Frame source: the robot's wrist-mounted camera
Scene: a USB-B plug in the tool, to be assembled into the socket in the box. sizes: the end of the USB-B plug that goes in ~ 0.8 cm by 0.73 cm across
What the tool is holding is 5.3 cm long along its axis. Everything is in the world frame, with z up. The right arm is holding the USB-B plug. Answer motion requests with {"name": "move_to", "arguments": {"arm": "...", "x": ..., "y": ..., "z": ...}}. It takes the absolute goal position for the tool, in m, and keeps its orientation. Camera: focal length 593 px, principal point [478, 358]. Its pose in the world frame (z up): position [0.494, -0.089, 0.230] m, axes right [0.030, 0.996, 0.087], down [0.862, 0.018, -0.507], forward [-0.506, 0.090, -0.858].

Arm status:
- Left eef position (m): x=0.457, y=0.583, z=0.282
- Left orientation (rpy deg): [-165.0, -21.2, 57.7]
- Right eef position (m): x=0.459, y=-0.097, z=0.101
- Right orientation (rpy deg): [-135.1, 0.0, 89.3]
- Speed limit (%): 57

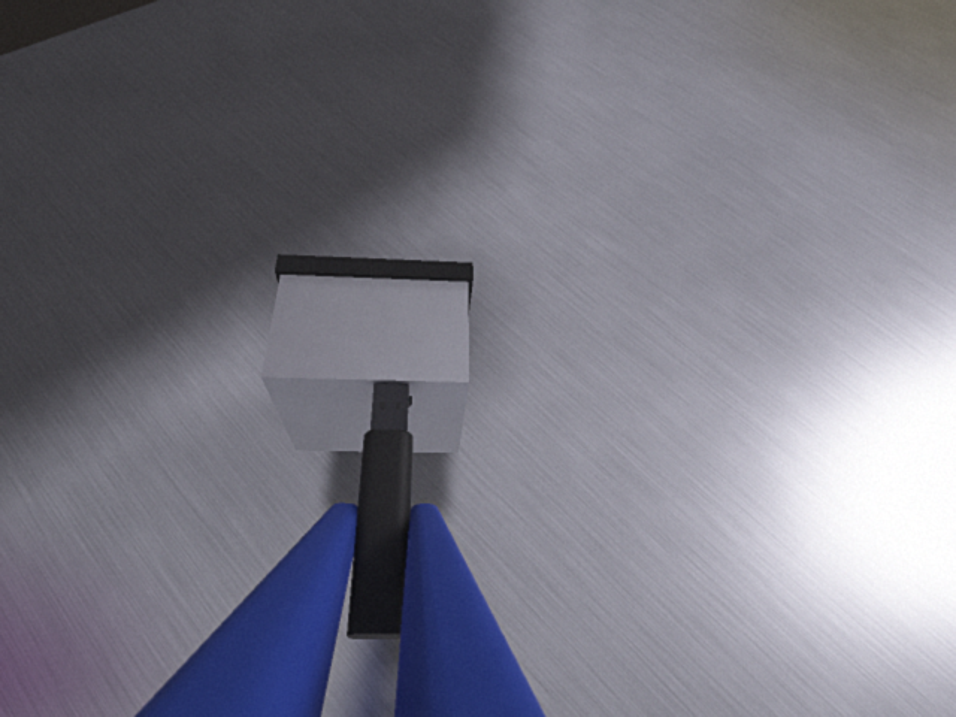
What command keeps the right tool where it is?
{"name": "move_to", "arguments": {"arm": "right", "x": 0.459, "y": -0.097, "z": 0.101}}
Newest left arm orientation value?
[-165.0, -21.2, 57.7]
